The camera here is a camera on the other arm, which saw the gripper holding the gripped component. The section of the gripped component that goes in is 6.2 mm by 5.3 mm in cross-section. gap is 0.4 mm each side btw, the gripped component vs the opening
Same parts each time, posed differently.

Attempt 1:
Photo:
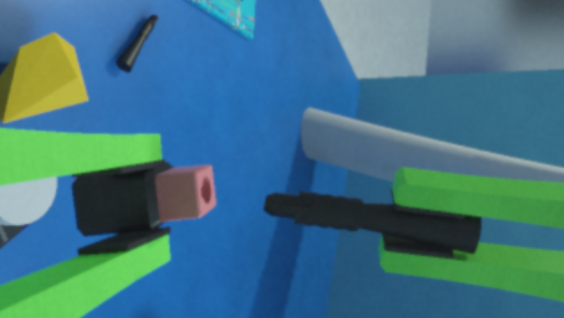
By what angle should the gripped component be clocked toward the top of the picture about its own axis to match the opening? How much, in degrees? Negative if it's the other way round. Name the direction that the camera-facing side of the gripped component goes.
-6
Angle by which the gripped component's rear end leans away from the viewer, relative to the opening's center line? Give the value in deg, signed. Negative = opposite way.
9
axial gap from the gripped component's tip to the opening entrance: 11 mm

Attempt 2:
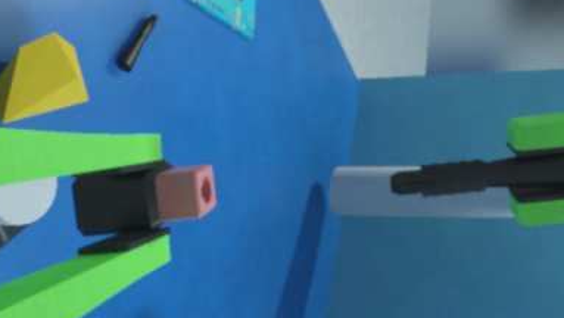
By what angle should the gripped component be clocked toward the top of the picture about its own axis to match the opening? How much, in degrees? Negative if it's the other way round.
8
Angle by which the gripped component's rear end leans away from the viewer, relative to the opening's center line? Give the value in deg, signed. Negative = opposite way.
0
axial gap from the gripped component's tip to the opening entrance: 39 mm

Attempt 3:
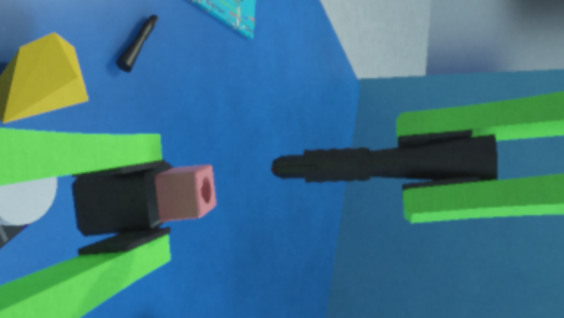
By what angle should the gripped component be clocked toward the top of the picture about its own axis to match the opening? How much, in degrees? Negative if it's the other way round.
1
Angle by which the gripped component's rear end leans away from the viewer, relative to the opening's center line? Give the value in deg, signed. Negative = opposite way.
-6
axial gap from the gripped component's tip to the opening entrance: 14 mm

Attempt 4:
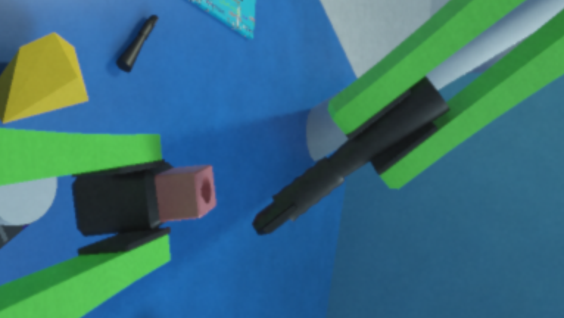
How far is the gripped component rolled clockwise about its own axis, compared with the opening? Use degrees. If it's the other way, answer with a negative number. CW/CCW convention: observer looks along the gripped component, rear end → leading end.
-18
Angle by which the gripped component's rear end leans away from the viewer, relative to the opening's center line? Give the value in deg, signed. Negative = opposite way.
-5
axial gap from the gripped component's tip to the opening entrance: 10 mm
